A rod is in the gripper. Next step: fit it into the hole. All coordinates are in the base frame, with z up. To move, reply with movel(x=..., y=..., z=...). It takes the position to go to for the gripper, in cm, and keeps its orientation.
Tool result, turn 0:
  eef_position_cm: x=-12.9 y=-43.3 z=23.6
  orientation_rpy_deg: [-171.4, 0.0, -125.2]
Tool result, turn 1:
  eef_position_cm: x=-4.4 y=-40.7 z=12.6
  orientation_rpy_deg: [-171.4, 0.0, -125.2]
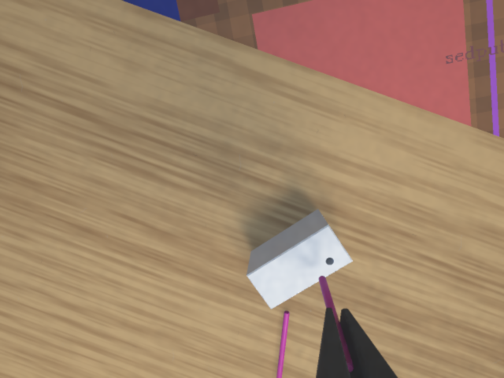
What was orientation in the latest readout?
[-171.4, 0.0, -125.2]
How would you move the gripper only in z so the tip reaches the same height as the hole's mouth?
movel(x=-4.4, y=-40.7, z=11.7)
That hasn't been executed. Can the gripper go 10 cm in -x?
movel(x=-14.4, y=-40.7, z=12.6)
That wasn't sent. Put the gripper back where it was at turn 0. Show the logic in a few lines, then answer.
Now at x=-4.4 y=-40.7 z=12.6
Move by x=-8.5 y=-2.6 z=11.0
x: -4.4 - 8.5 = -12.9
y: -40.7 - 2.6 = -43.3
z: 12.6 + 11.0 = 23.6
Final answer: movel(x=-12.9, y=-43.3, z=23.6)
